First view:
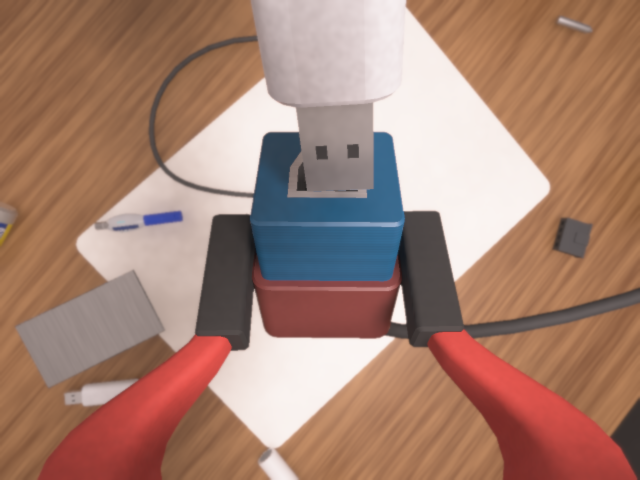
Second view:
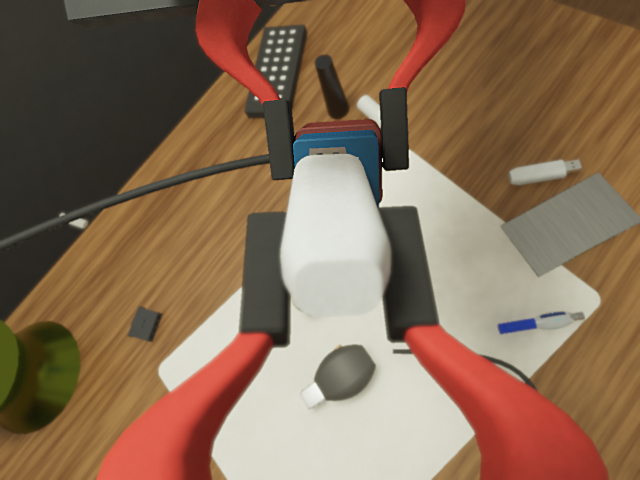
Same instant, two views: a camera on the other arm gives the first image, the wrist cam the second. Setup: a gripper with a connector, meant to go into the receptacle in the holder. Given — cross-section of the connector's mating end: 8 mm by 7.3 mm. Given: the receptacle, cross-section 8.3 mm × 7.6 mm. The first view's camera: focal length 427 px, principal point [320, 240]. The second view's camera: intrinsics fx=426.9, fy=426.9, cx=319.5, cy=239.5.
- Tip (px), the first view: [340, 173]
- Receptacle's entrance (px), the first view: [327, 172]
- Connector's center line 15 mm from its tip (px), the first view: [332, 55]
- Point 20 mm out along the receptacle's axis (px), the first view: [328, 29]
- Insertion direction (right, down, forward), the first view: [0.01, 0.63, 0.78]
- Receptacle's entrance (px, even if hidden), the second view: [336, 178]
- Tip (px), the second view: [327, 163]
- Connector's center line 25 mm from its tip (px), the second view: [331, 202]
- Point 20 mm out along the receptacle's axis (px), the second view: [332, 200]
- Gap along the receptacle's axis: 3.9 mm
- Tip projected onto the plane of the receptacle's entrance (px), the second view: [328, 160]
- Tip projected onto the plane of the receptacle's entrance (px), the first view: [339, 195]

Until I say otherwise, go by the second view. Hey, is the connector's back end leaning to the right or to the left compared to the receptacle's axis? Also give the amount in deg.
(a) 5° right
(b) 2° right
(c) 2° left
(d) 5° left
a

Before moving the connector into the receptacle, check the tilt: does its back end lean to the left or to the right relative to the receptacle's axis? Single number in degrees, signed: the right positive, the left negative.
5

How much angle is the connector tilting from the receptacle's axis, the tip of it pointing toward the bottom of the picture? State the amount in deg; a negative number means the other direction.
-6

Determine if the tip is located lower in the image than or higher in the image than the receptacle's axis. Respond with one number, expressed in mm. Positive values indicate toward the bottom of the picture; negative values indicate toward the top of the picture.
-4.4

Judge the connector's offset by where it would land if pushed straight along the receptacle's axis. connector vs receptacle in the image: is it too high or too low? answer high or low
high

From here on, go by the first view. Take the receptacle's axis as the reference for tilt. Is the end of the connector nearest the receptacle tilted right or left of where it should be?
right

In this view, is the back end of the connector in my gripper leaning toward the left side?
Yes
